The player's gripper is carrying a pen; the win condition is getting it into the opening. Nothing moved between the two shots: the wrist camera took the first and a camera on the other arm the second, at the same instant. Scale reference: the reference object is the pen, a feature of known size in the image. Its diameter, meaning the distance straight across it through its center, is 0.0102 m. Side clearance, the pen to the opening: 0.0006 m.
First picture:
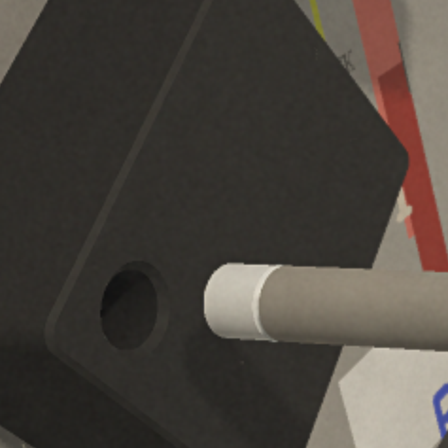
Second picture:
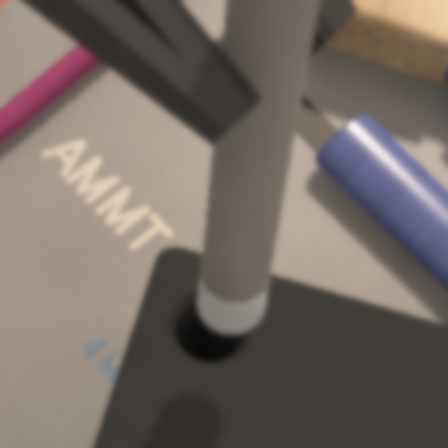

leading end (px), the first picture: (223, 300)
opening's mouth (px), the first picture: (136, 310)
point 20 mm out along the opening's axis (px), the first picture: (258, 315)
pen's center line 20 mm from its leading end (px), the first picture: (344, 306)
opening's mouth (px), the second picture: (209, 327)
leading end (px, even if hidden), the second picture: (230, 307)
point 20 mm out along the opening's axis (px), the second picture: (219, 267)
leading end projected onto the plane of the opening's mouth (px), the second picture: (224, 341)
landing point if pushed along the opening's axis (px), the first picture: (151, 297)
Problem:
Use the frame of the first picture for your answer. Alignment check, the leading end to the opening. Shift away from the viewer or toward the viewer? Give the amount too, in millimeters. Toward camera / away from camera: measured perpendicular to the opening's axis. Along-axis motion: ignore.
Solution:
3 mm toward
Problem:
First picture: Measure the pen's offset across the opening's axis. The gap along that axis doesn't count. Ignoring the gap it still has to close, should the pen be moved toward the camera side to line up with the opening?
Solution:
Yes
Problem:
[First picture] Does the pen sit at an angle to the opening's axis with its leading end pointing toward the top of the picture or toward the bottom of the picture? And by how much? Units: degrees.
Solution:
1° up
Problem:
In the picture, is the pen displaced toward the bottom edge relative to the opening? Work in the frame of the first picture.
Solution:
No
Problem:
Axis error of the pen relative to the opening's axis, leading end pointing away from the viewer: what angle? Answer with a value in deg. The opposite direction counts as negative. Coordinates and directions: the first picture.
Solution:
3
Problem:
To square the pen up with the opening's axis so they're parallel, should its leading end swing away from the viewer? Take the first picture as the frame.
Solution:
no
